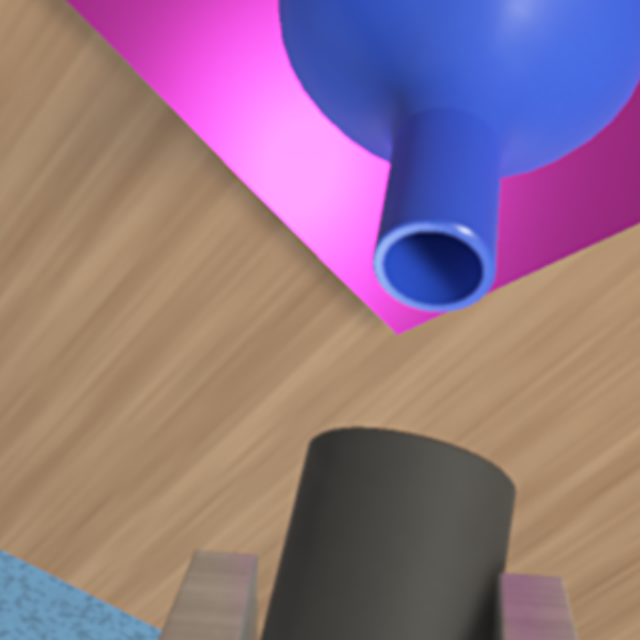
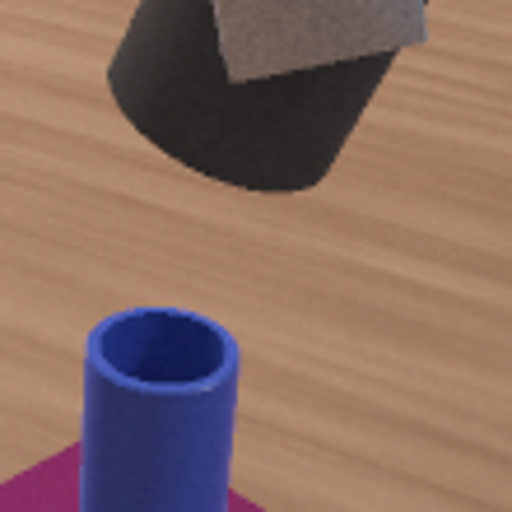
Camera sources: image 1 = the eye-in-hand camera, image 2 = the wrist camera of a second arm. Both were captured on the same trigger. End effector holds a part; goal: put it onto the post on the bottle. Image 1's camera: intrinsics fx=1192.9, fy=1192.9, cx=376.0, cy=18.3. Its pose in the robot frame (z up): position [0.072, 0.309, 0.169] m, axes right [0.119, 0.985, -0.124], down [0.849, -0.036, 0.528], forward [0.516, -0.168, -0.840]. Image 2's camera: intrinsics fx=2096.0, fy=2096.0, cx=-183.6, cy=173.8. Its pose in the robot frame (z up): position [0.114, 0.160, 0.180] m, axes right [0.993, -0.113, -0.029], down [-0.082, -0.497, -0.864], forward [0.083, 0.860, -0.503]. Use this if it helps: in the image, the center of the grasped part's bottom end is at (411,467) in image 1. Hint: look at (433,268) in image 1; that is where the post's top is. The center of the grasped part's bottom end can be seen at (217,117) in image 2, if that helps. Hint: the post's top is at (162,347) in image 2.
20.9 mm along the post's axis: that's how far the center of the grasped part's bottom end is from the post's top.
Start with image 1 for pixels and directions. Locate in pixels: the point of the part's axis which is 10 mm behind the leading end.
(387,591)

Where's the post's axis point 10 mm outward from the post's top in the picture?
(423,345)

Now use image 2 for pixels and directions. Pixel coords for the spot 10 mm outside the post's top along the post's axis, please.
(169,242)

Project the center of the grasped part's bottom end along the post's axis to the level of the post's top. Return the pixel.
(199,346)

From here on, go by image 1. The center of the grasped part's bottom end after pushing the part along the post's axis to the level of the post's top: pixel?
(432,290)

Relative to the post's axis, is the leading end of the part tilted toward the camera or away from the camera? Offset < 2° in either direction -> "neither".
toward

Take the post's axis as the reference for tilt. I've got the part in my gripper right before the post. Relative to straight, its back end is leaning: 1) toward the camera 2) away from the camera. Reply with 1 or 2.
2

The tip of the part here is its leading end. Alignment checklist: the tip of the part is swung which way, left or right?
right

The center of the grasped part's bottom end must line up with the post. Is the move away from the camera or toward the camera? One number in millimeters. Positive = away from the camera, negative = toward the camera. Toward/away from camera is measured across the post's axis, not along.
-3

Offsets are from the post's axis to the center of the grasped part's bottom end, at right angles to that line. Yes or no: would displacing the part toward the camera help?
Yes
